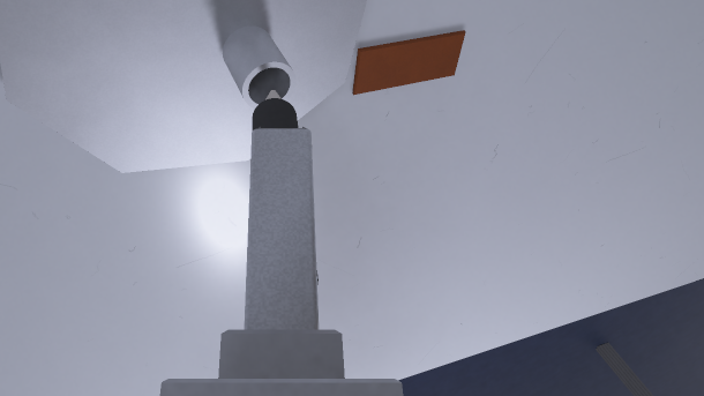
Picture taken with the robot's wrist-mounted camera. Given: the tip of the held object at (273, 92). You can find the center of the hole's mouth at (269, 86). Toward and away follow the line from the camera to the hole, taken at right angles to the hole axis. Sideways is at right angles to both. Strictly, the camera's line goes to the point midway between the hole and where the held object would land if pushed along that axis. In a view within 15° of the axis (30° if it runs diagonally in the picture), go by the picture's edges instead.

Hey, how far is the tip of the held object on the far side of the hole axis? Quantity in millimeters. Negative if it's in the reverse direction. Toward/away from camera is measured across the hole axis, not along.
0.0
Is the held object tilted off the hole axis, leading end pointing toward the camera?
no
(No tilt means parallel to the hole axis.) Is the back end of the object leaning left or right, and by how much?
Left, 11°
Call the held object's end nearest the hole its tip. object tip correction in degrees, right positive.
-11
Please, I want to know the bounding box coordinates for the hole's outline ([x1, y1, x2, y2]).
[248, 67, 290, 105]
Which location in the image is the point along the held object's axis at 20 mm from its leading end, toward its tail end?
(274, 119)
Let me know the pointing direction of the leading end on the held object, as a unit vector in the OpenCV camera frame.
[-0.04, -0.53, 0.85]
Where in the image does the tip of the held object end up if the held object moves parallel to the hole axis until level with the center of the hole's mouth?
(269, 86)
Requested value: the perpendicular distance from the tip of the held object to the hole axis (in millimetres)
0.1 mm
